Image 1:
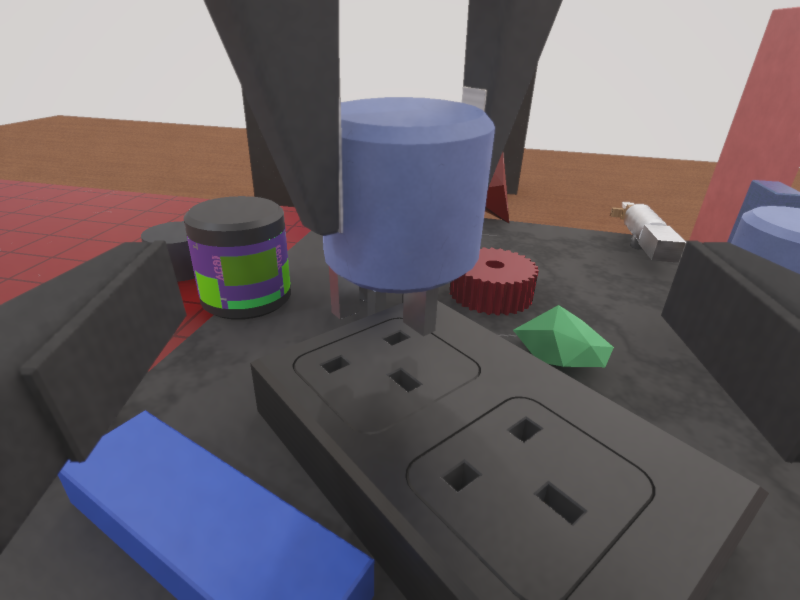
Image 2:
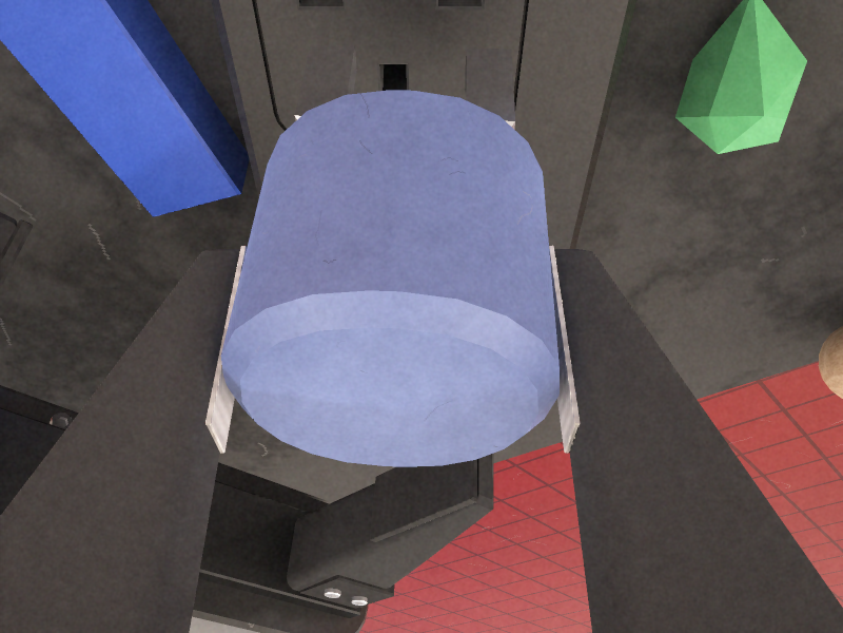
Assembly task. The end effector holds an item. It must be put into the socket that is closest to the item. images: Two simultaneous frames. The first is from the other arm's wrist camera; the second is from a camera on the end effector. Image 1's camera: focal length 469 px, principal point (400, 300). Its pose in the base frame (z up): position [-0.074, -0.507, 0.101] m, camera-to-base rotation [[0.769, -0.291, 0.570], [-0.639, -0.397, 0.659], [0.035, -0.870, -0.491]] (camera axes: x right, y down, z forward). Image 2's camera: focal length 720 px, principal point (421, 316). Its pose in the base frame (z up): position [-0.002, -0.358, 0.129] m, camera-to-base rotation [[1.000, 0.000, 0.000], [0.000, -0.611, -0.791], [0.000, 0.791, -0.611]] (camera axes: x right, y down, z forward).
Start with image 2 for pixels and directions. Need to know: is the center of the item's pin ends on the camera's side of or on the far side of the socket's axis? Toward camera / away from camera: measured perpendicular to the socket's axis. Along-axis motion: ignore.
Far side
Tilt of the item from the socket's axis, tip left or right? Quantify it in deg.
2° right
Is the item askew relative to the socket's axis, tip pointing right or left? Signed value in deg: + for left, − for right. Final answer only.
-2
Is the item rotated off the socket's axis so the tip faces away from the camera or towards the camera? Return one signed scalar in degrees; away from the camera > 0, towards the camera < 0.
-2
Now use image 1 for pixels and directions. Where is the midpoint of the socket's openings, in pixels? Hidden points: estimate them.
(387, 365)
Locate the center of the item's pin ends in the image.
(400, 315)
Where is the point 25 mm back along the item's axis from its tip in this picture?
(402, 228)
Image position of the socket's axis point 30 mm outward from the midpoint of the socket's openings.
(389, 269)
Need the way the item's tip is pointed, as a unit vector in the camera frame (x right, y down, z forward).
[-0.02, 0.85, 0.53]
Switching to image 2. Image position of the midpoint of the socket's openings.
(392, 48)
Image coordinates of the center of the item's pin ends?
(411, 111)
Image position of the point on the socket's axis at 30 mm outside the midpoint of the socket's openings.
(386, 168)
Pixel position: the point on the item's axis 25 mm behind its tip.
(402, 231)
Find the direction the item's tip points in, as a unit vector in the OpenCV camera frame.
[0.04, -0.81, 0.59]
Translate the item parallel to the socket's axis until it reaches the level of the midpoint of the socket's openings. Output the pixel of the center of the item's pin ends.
(412, 52)
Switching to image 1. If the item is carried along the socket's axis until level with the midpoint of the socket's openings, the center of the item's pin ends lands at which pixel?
(398, 362)
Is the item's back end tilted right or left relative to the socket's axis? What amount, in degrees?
1° left
